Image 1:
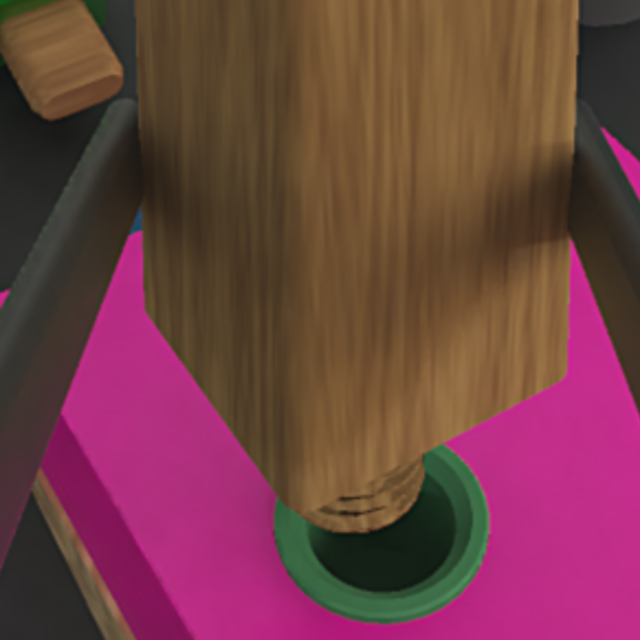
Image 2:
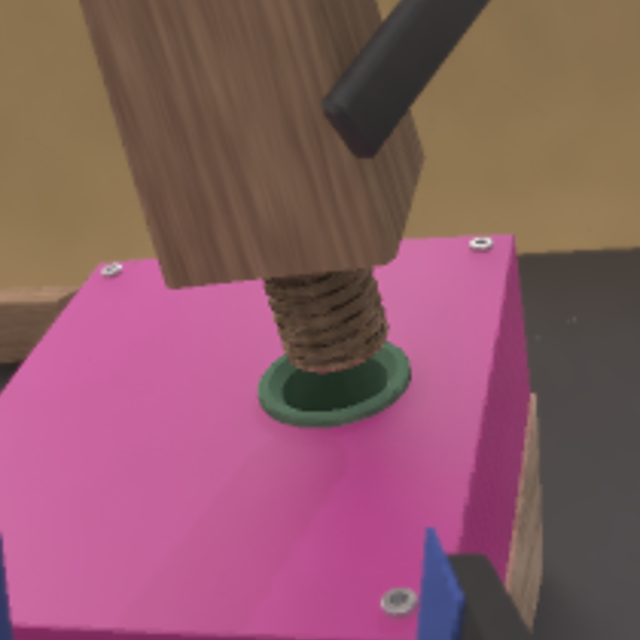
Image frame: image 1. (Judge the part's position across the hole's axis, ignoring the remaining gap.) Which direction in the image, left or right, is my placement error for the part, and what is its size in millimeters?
Left, 3.4 mm

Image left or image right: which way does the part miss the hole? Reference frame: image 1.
Image left

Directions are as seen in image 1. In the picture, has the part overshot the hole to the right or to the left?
It has overshot to the left.

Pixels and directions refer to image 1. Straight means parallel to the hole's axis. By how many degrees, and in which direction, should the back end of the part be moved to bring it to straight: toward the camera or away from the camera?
5°, toward the camera

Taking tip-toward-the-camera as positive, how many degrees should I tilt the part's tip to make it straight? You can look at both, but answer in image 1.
-5 degrees

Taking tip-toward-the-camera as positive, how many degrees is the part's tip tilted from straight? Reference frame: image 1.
5 degrees
